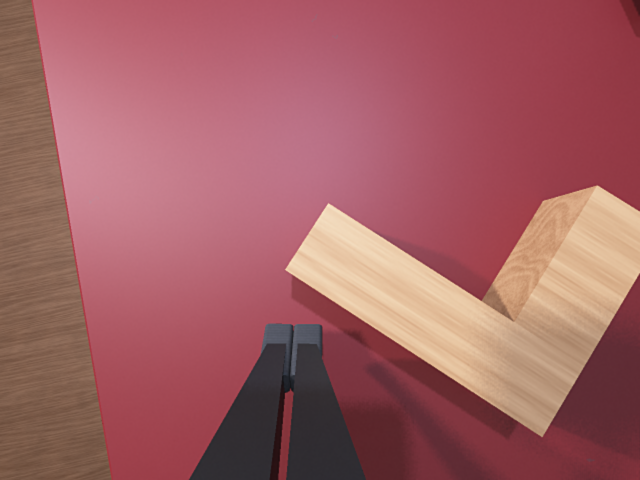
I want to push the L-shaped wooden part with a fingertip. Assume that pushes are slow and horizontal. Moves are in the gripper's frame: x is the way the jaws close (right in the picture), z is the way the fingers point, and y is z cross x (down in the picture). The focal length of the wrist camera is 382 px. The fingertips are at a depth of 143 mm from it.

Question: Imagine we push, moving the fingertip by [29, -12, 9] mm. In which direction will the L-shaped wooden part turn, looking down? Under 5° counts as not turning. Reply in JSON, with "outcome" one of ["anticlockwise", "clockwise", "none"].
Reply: {"outcome": "clockwise"}

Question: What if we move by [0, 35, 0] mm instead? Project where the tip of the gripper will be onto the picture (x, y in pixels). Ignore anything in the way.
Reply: [297, 390]

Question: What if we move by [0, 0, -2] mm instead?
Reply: [293, 337]

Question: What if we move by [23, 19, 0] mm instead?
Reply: [354, 366]

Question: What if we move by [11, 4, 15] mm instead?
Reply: [323, 311]

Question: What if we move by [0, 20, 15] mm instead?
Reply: [297, 338]
